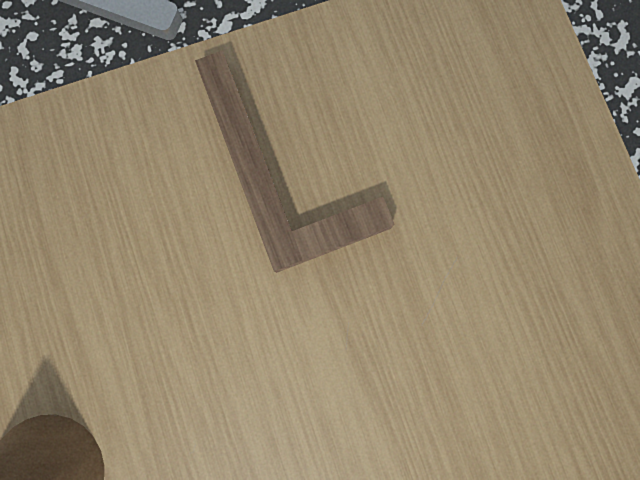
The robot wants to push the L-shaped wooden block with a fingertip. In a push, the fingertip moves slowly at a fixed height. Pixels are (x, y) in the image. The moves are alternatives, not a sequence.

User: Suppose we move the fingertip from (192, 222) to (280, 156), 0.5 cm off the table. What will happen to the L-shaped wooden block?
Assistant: It slides, and turns clockwise by about 15° (seen from above).

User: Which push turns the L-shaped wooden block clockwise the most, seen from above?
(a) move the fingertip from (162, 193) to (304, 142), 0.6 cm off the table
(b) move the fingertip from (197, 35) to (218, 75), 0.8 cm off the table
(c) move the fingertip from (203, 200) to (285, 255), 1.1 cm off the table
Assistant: (a)

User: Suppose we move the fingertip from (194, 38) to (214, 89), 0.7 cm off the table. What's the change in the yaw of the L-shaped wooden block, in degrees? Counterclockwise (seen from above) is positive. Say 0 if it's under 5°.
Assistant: 0
